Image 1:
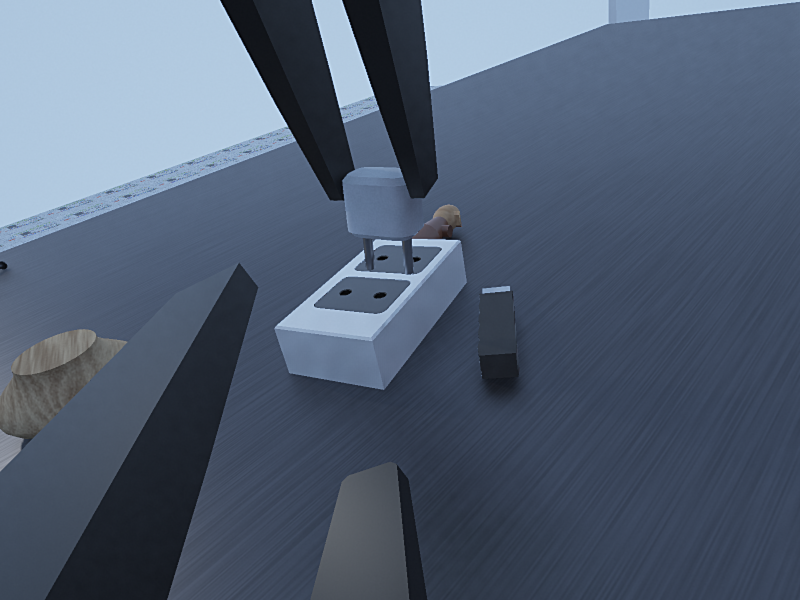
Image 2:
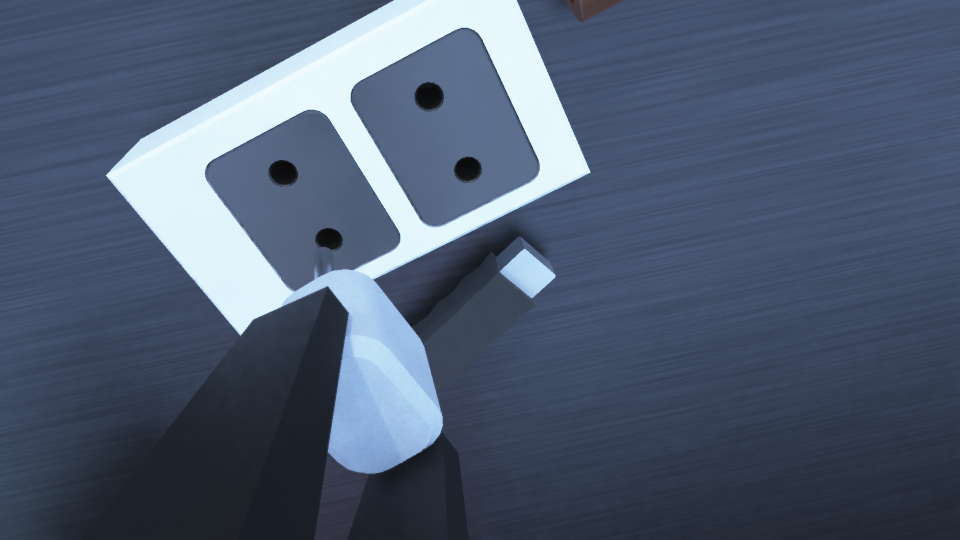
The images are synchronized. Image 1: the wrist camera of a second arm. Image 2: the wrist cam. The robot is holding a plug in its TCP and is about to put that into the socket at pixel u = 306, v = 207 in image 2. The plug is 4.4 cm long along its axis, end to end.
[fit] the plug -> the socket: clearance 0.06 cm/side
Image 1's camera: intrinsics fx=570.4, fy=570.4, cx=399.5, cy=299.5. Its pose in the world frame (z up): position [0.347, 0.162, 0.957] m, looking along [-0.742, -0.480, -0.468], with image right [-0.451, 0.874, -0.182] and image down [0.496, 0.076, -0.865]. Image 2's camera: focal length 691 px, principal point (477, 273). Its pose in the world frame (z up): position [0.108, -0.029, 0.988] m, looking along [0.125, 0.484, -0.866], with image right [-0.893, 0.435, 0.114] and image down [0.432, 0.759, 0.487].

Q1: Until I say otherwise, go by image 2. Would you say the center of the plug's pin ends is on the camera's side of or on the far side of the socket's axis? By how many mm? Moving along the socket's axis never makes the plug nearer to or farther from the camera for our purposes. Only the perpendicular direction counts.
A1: Far side, 11.5 mm

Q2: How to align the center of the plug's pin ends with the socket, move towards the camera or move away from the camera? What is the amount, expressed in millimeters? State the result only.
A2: Towards, 11.5 mm

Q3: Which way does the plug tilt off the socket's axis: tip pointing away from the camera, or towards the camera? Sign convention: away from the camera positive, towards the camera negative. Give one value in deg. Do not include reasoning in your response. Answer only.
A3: -1

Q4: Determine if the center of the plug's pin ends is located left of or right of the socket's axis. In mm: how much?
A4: Right, 11.8 mm

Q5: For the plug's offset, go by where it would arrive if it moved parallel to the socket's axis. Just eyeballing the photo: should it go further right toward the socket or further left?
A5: It should go further left.

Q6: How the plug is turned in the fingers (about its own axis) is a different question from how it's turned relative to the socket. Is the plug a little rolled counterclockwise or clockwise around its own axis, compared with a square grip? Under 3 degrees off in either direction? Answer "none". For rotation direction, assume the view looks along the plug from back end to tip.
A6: none

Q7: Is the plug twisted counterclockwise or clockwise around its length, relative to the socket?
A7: Counterclockwise

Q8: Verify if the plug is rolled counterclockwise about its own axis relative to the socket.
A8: Yes

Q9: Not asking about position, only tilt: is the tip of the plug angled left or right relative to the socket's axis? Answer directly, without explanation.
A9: Left
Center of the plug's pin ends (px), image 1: (389, 271)
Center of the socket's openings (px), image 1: (362, 293)
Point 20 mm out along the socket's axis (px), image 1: (353, 255)
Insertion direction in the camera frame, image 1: [0.18, 0.86, 0.47]
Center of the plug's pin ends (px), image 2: (347, 284)
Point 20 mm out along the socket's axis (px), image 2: (297, 247)
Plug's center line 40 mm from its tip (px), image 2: (362, 402)
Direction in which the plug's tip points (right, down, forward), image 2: [-0.22, -0.51, 0.83]
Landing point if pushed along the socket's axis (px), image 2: (350, 259)
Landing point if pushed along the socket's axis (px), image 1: (394, 294)

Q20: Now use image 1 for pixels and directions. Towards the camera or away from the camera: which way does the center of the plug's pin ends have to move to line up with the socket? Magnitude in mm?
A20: Away, 8.1 mm

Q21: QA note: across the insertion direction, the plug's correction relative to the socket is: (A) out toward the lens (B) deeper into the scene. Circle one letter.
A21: B
